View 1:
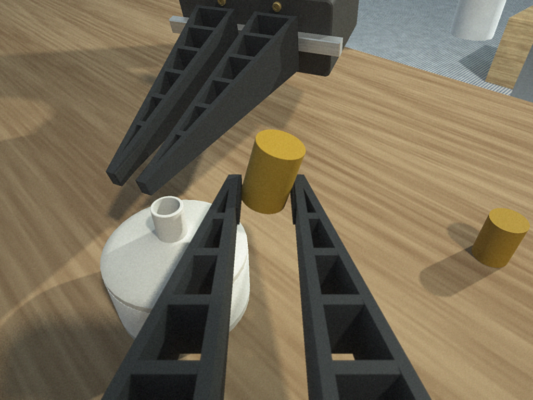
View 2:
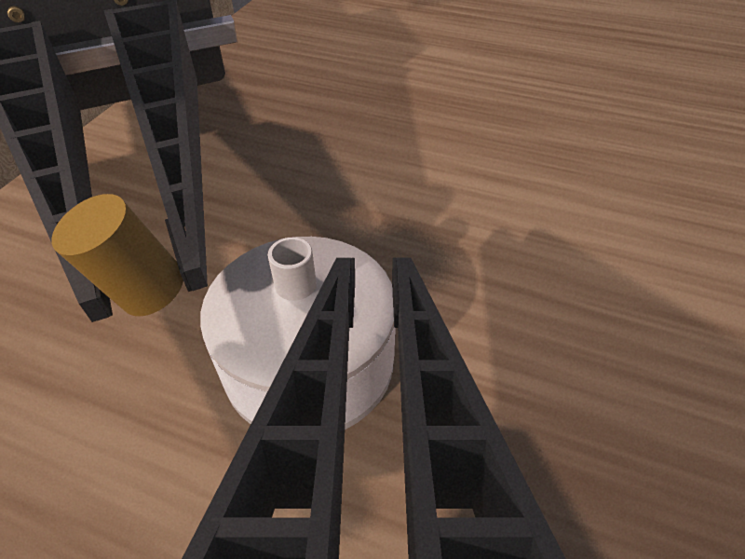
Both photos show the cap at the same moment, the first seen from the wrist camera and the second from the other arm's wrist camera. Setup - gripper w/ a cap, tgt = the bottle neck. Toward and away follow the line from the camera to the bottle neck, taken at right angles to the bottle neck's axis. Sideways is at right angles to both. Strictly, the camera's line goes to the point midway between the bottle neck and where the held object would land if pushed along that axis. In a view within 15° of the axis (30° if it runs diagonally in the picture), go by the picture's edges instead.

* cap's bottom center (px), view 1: (262, 198)
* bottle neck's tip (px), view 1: (166, 206)
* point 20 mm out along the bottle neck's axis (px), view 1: (156, 162)
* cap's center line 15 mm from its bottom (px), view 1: (273, 167)
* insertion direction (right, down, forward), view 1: [0.00, 0.76, 0.64]
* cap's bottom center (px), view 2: (152, 287)
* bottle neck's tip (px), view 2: (290, 252)
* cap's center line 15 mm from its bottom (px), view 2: (116, 251)
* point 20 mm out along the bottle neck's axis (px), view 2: (280, 195)
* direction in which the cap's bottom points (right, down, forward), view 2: [0.24, 0.56, 0.79]
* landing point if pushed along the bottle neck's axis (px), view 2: (156, 295)
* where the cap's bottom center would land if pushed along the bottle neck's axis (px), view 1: (262, 204)

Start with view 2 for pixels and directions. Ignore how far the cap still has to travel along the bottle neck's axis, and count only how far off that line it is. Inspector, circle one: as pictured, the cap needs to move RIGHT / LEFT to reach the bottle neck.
Right

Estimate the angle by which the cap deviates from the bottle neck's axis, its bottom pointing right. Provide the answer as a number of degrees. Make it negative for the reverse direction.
+14

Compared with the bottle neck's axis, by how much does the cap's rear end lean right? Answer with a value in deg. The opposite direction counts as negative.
-14

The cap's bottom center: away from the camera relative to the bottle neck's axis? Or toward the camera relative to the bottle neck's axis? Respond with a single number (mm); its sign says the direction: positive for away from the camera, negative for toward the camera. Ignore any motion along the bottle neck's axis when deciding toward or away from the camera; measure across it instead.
-1.8
